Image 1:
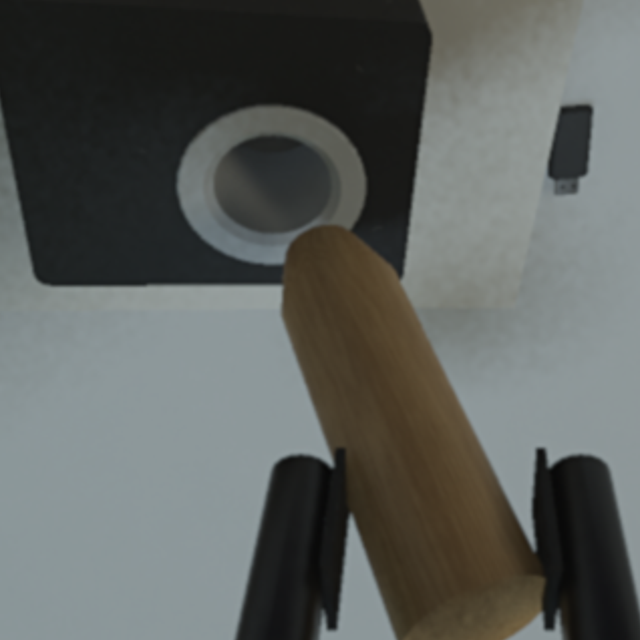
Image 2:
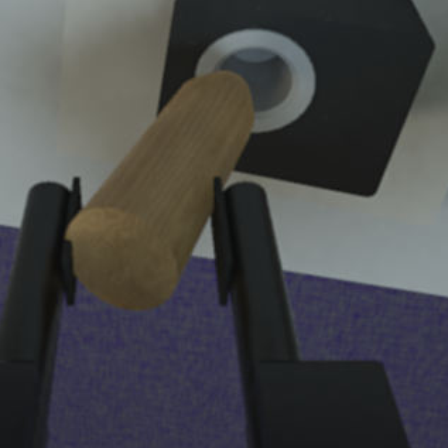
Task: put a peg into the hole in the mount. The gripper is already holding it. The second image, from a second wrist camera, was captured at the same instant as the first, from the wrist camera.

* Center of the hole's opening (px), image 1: (273, 191)
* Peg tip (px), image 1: (321, 253)
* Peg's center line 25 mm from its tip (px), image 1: (356, 336)
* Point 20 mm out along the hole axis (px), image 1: (274, 244)
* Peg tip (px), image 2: (226, 93)
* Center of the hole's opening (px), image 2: (254, 83)
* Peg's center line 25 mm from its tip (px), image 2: (204, 128)
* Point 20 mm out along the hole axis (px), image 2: (253, 116)
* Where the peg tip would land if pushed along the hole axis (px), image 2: (228, 67)
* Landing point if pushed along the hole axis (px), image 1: (317, 208)
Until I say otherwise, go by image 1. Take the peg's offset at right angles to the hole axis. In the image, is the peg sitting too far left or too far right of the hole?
Right
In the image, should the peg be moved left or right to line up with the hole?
Left
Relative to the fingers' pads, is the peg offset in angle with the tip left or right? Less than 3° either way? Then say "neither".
Left
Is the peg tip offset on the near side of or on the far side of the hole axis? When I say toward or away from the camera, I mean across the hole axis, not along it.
Far side
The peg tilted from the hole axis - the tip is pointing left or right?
Left
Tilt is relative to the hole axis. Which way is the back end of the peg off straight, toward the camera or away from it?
Away from the camera, by 6°.
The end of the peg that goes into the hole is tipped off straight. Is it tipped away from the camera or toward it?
toward
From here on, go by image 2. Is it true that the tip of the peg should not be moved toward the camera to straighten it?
No
